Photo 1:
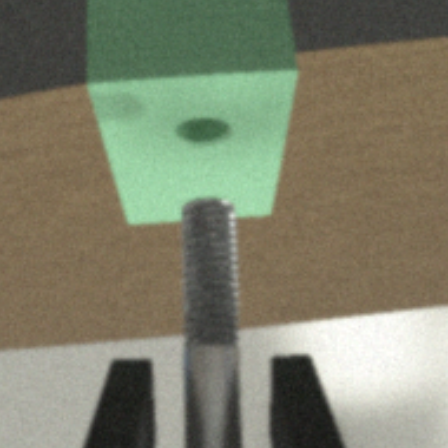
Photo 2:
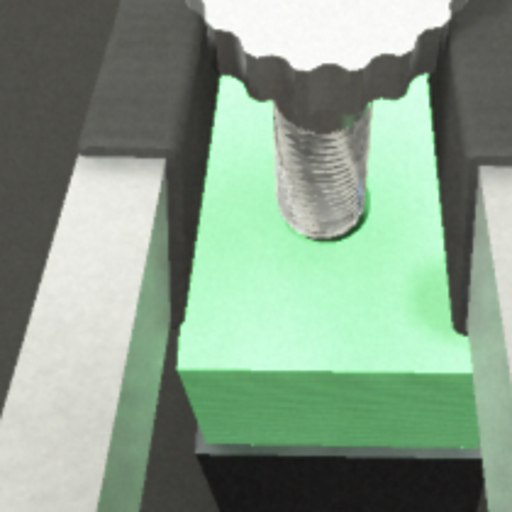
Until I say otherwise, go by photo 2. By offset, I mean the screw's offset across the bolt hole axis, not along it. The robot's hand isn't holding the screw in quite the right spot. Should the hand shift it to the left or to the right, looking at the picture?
It should shift it to the right.
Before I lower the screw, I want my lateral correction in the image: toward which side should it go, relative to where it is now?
The right.
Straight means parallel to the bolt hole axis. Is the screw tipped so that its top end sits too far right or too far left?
right
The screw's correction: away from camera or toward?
Away from the camera.
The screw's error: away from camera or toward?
Toward the camera.
